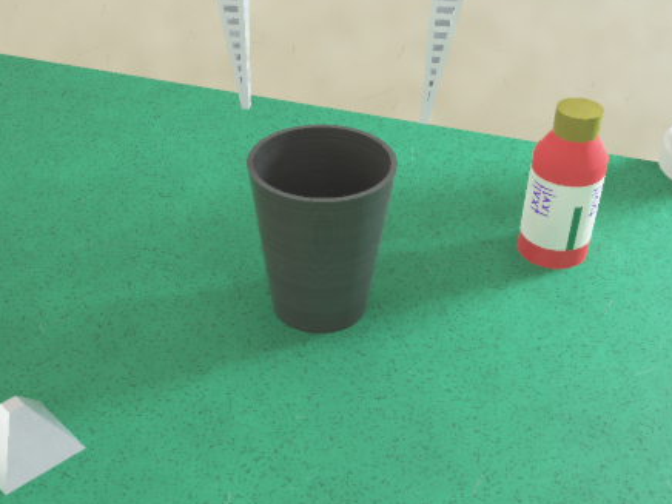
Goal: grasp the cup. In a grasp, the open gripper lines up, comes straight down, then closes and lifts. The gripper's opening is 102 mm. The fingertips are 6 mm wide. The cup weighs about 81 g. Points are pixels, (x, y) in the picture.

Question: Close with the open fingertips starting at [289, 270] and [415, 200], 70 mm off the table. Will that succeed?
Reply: No
